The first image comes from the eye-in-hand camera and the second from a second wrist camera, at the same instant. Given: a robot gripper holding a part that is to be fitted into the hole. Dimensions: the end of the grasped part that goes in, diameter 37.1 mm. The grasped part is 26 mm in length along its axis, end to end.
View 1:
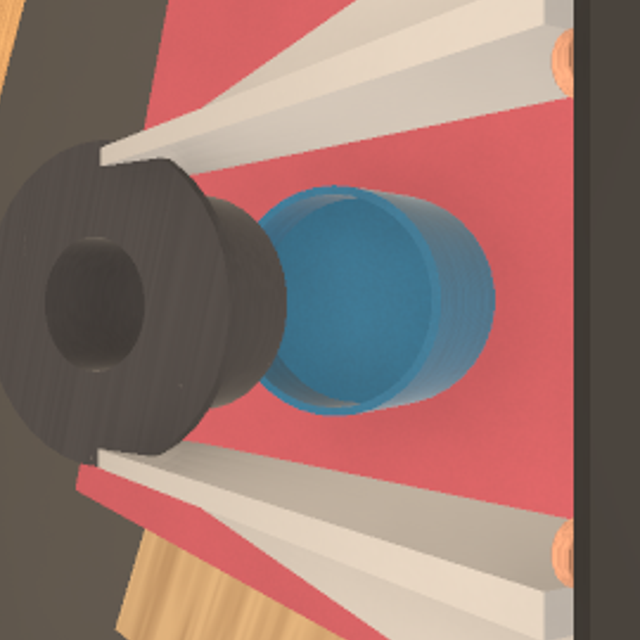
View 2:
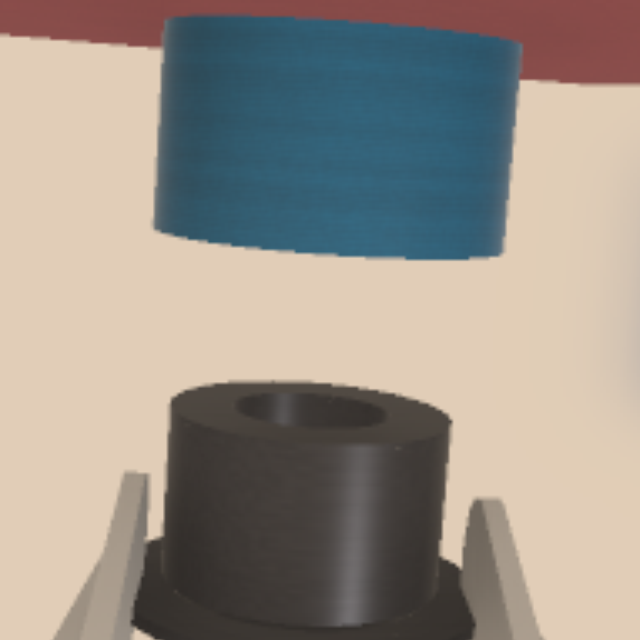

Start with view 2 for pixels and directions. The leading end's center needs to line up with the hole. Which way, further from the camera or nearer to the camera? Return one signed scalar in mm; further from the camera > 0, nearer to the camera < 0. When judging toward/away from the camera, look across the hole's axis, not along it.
-12.1
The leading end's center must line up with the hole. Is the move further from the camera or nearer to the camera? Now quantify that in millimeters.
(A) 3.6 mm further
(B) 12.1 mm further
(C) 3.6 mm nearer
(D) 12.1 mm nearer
D
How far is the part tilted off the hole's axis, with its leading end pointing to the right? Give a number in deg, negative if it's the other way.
0
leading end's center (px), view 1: (192, 302)
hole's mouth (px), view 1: (325, 301)
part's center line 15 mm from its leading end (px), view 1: (136, 303)
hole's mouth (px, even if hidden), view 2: (328, 238)
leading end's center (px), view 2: (311, 409)
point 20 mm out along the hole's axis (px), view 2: (316, 400)
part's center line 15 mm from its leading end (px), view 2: (303, 518)
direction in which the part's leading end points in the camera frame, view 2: [0.07, -0.99, -0.14]
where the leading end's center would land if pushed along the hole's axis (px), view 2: (324, 229)
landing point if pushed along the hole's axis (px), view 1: (267, 301)
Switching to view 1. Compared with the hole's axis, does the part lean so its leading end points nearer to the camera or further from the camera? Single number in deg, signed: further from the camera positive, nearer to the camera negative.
0
